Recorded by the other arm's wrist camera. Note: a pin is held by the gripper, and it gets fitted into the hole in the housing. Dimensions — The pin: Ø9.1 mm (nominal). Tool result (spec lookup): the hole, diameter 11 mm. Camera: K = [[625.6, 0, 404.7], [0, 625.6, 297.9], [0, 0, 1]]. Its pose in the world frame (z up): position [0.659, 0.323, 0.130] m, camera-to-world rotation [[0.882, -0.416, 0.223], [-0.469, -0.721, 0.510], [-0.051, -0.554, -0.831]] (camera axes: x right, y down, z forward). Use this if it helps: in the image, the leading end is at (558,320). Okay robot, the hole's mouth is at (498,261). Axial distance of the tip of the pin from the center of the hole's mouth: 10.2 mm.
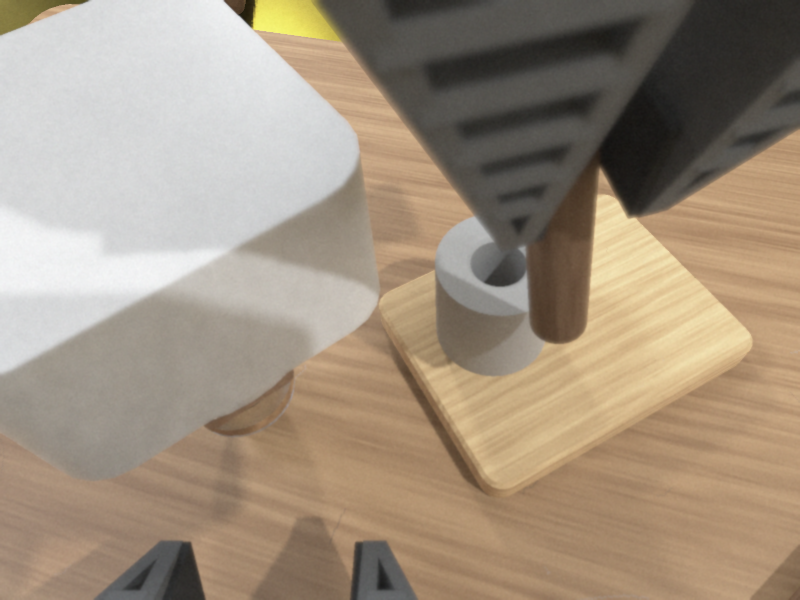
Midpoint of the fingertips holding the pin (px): (560,178)
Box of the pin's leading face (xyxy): [529, 297, 587, 344]
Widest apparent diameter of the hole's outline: 57 px
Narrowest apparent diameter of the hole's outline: 45 px
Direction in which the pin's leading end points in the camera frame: [0.19, 0.58, 0.79]
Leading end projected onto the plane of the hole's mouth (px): (549,350)
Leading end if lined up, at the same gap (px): (503,227)

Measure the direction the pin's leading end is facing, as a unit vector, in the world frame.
[0.10, -0.11, -0.99]

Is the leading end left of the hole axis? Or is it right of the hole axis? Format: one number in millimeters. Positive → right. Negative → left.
12

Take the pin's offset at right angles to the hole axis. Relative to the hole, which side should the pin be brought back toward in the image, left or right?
Left

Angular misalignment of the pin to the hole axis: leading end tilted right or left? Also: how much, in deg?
8° right

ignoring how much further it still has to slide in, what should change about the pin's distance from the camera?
make it farther

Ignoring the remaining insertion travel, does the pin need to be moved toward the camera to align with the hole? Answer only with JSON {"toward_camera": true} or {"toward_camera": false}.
{"toward_camera": false}

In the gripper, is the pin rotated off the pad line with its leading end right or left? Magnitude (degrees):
7° right

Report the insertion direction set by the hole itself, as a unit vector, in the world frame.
[0.00, 0.00, -1.00]

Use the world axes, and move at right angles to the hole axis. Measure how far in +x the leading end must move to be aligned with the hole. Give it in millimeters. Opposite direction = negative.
3
